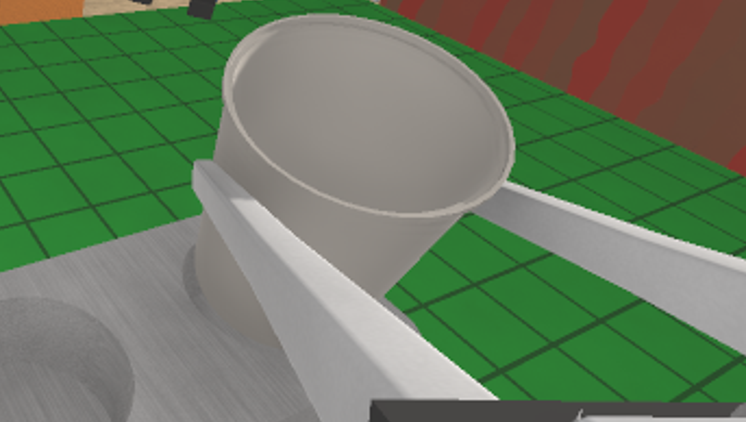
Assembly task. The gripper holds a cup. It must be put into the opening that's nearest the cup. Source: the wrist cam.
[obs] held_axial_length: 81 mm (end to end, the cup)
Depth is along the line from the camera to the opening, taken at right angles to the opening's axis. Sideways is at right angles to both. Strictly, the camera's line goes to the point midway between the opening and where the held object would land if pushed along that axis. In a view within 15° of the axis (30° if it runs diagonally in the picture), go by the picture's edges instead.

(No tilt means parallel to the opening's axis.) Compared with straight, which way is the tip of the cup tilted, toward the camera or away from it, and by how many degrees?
Away from the camera, 17°

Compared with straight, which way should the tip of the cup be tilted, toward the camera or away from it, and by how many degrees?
Toward the camera, 17°

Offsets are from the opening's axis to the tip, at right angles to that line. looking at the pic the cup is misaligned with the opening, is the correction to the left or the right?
to the left

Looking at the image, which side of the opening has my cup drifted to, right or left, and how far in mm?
Right, 1.7 mm

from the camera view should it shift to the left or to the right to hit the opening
to the left

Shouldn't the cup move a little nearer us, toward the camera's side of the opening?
No

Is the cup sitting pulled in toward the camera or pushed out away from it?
Pulled in toward the camera, 3.6 mm.
